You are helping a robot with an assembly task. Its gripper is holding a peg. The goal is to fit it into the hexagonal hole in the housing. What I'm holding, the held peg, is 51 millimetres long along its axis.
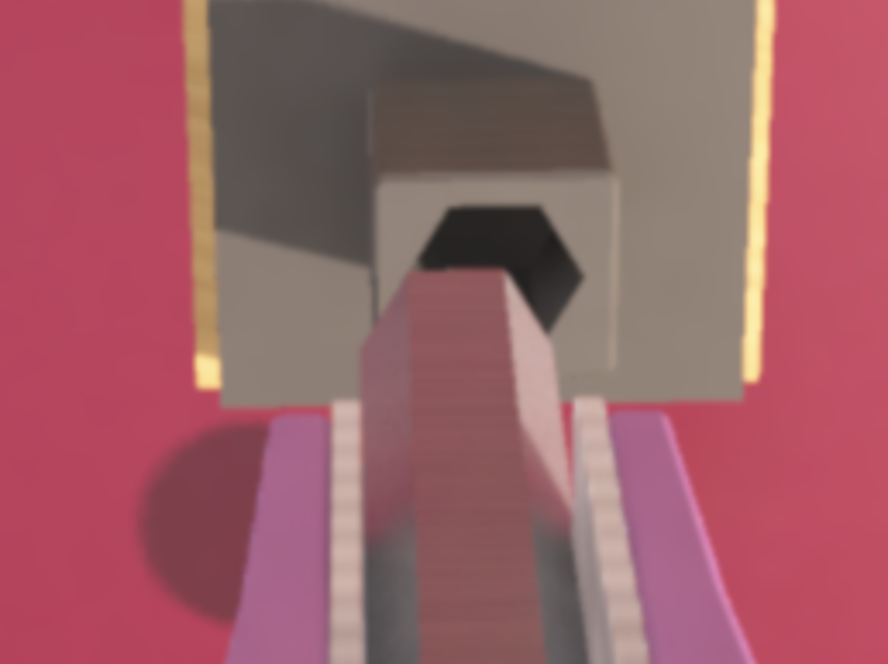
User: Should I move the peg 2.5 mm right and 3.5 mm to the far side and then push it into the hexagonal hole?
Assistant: Yes. It's already straight, so go ahead.

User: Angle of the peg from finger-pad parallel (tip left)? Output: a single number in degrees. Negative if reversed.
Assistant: 0
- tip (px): x=456, y=347
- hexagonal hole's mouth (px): x=494, y=278
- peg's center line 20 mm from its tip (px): x=467, y=522
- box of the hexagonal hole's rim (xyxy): [409, 204, 580, 350]
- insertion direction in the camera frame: [-0.01, -0.39, 0.92]
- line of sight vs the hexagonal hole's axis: 23°
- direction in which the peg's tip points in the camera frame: [-0.01, -0.39, 0.92]
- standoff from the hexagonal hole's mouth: 16.9 mm
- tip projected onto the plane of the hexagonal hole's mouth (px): x=446, y=227
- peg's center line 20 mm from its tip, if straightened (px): x=469, y=522
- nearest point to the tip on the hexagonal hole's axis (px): x=508, y=402
